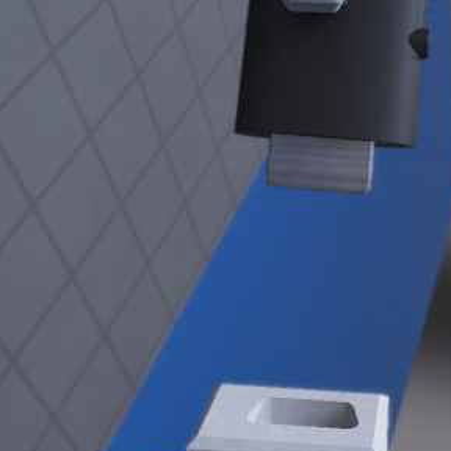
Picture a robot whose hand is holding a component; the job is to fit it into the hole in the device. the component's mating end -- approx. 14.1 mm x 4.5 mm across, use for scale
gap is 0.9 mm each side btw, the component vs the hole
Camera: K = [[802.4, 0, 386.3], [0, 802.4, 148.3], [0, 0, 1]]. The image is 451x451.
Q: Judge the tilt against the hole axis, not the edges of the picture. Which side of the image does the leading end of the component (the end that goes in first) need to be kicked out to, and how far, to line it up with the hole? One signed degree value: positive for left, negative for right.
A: -6°
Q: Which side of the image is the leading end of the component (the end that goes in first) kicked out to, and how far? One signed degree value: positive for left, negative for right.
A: 6°
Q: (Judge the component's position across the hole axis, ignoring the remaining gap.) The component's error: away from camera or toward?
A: Away from the camera.
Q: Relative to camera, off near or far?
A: Far
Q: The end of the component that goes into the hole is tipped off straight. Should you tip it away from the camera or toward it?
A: away
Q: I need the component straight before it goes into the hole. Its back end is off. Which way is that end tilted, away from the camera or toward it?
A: Away from the camera.
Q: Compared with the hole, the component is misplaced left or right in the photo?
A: Right
